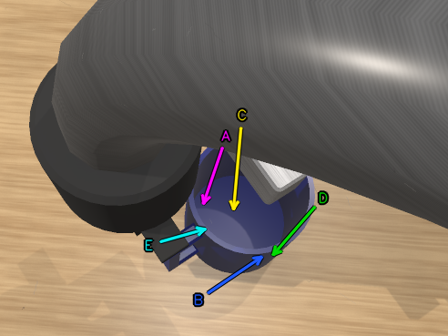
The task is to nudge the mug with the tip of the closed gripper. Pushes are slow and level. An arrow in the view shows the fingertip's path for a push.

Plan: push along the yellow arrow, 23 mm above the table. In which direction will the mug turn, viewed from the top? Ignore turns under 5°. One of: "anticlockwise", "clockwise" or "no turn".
no turn
